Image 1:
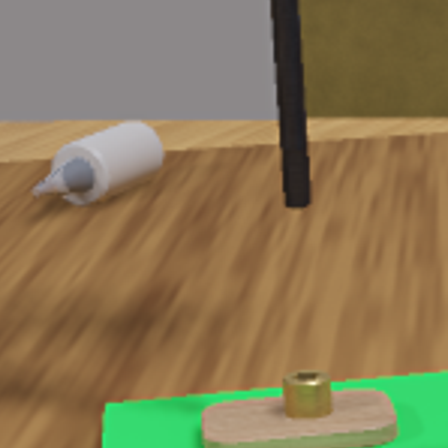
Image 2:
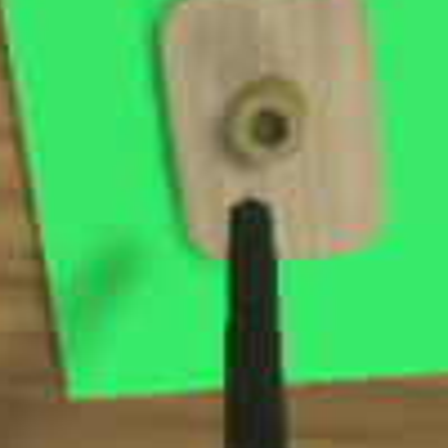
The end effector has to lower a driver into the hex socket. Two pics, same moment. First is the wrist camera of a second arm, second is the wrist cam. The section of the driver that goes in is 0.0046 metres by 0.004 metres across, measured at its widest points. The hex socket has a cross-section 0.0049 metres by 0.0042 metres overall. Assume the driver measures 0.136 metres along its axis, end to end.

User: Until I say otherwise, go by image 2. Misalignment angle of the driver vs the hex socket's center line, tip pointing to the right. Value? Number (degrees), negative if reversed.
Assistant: -4

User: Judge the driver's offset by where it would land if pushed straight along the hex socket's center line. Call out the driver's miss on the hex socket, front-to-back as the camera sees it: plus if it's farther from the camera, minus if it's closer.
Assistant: -1 mm

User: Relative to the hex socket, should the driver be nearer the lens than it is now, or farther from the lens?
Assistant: Farther

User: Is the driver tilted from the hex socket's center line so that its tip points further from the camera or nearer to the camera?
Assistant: Further
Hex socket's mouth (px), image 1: (306, 376)
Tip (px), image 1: (298, 206)
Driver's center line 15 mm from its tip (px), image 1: (292, 117)
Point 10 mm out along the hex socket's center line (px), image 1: (301, 319)
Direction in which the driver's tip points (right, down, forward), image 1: [0.07, 0.93, 0.37]
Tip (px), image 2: (250, 217)
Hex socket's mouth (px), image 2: (267, 128)
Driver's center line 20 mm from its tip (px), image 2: (252, 298)
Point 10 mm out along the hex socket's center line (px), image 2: (262, 158)
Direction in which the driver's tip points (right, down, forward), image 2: [0.00, -0.43, 0.90]
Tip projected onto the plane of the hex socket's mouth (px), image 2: (267, 120)
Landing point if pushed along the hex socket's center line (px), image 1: (311, 375)

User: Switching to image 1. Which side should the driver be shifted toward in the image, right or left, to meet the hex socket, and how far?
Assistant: Left, 1 mm
